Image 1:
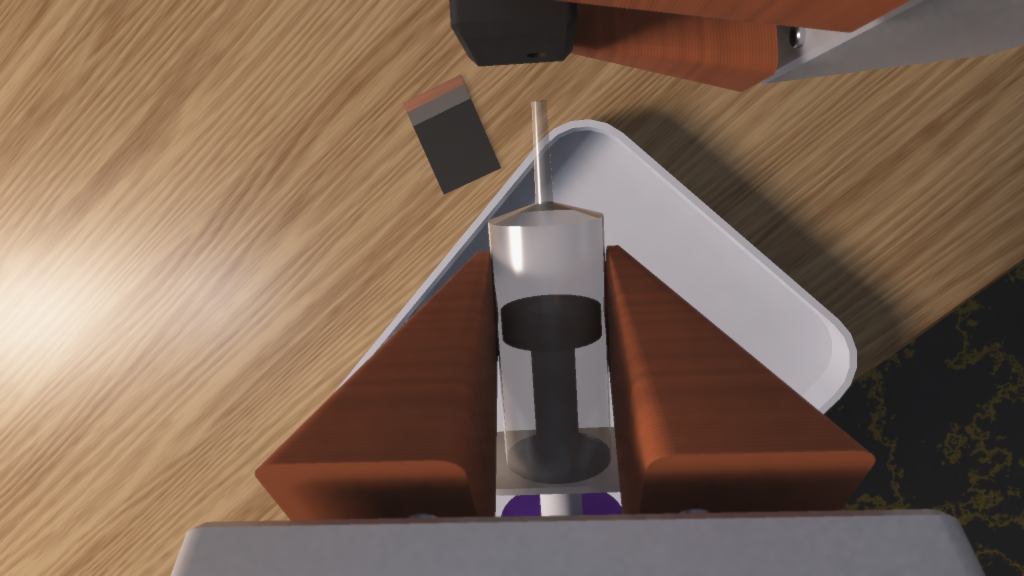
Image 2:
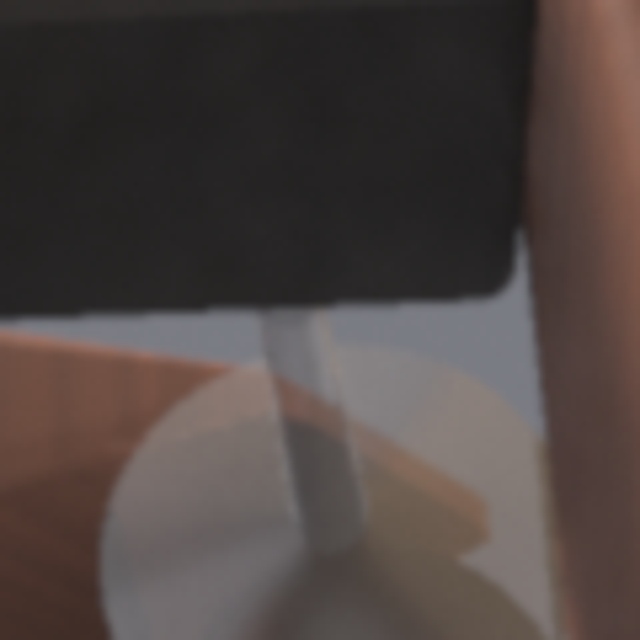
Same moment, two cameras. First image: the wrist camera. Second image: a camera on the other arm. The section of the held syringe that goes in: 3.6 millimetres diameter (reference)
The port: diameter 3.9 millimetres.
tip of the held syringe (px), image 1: (538, 101)
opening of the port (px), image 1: (536, 55)
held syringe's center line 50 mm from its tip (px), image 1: (552, 348)
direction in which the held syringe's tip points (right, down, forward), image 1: [-0.07, -0.97, -0.24]
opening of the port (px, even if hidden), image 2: (285, 186)
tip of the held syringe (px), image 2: (288, 299)
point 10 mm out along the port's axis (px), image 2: (287, 315)
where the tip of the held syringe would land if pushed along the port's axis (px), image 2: (286, 189)
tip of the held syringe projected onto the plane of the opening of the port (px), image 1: (537, 55)
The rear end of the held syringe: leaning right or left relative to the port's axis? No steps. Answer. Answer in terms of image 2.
right
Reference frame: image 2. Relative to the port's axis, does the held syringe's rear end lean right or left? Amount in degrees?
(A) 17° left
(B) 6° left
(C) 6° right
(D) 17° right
C
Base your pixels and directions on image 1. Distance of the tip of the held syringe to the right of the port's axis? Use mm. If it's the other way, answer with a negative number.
0
